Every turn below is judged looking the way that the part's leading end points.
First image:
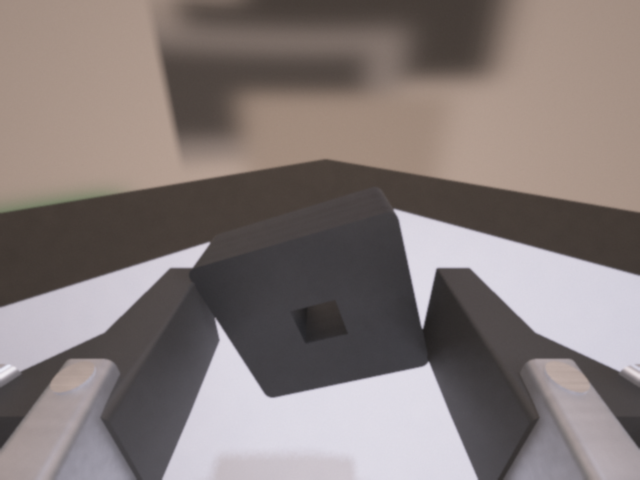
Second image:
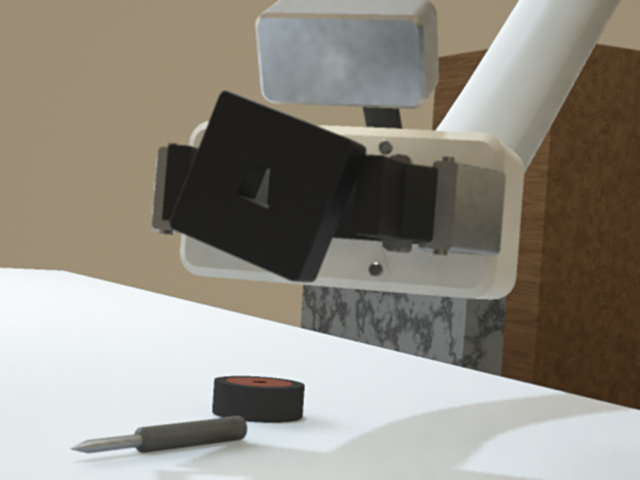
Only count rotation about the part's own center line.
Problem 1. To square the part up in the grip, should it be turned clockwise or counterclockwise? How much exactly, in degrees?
18° clockwise
